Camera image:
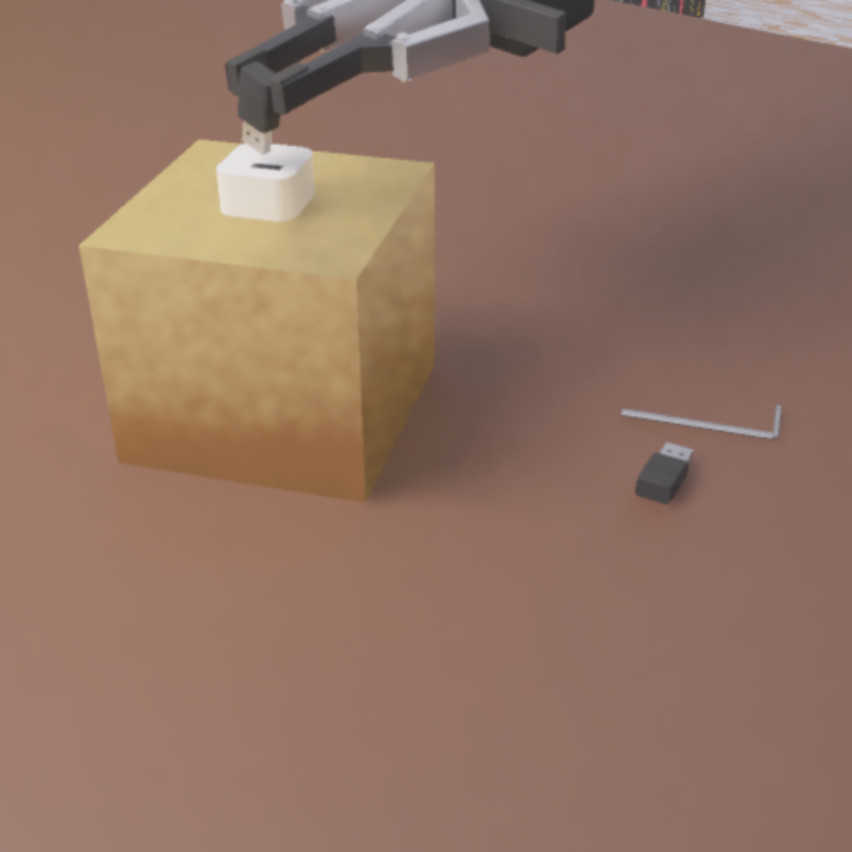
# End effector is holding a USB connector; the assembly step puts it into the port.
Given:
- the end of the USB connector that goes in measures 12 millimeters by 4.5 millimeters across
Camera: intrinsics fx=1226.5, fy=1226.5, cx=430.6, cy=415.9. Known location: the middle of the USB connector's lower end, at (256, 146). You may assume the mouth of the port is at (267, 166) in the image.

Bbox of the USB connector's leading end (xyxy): [241, 136, 271, 156]
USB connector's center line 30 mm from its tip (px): (261, 81)
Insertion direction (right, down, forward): [0.00, 0.83, 0.56]
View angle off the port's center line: 68°
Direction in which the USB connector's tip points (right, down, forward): [-0.17, 0.66, 0.74]

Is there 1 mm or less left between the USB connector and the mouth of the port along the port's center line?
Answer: No
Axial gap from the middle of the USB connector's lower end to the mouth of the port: 8.1 mm
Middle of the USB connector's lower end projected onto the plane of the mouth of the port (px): (258, 166)
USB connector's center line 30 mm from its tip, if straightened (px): (249, 71)

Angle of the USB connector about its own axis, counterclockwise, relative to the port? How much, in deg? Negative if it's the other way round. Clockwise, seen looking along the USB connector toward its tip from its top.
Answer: -26

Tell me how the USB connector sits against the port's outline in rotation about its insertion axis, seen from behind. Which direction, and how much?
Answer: Clockwise, 26 degrees

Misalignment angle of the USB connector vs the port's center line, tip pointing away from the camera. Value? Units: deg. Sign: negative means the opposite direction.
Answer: 16

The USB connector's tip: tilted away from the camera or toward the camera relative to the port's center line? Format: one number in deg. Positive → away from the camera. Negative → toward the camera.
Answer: 16

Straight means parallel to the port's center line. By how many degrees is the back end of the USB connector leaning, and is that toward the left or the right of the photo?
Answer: 8°, toward the right.
